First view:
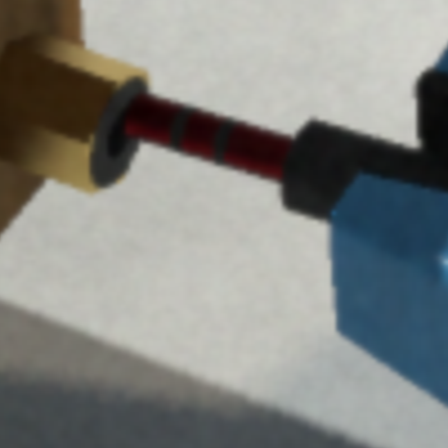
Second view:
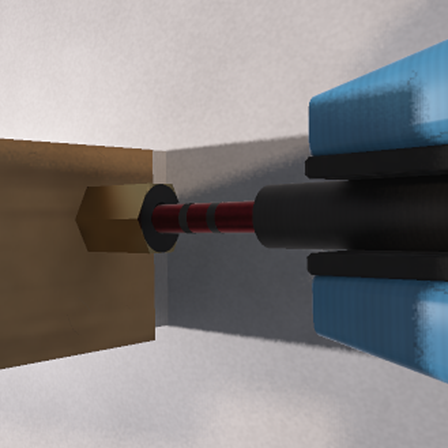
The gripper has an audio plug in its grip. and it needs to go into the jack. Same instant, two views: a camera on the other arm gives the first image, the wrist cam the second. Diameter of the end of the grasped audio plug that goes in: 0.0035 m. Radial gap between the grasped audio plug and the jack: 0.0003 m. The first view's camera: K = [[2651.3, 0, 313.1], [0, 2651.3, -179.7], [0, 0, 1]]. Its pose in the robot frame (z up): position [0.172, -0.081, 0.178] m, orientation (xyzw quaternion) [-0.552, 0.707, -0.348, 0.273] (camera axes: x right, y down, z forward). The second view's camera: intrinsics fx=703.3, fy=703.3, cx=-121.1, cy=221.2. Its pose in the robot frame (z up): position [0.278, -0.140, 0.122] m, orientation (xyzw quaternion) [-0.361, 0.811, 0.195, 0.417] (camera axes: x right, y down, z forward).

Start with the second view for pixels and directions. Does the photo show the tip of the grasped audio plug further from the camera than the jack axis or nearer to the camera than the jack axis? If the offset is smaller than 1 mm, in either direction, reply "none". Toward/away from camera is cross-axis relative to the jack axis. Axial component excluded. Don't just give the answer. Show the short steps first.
The second view: tip at (157, 218), jack at (161, 218)
The first view: tip at (131, 113), jack at (120, 132)
Let g be the gap along the axis, d the offset away from the second view's camera, and s the offset downward in the second view
s ≈ 0.1 mm
In the second view it looks -0.4 mm out along the axis: 0.84 g + 0.54 d = -0.4
In the first view it looks -1.6 mm across the axis (down is positive): 0.66 d + 0.75 s = -1.6
Solving: g = 1.2 mm, d = -2.5 mm
So: nearer
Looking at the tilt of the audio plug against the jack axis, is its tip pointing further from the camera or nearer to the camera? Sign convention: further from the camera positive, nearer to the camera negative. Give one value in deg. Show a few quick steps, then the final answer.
If it were straight, the audio plug would be seen about 57° from end-on
It's seen about 53° from end-on
Its tail end leans 57 - 53 = 4° nearer to the camera, so its tip points further from the camera
So: +4
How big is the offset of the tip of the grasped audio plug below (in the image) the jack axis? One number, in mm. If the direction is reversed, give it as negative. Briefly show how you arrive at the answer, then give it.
Tip at (157, 218), jack at (161, 218)
Gap along the axis ≈ 1.1 mm
Pushed straight in, it lands at (149, 219)
Its miss has a component of 0.6 px toward the bottom of the picture
Scale that way ≈ 8.0 px/mm
Offset = 0.6 / 8.0 = 0.1 mm
So: +0.1
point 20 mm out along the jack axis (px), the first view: (364, 223)
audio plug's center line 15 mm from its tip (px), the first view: (315, 168)
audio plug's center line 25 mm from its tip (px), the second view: (389, 214)
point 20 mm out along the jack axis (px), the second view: (337, 216)
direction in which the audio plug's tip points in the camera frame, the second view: [-0.52, 0.01, 0.86]
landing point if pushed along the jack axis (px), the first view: (118, 108)
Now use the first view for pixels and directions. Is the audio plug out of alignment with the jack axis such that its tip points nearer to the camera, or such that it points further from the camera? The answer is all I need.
further
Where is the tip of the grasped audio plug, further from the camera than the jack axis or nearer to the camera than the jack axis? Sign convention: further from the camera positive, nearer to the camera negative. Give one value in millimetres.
-1.9
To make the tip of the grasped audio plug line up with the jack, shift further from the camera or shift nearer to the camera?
further
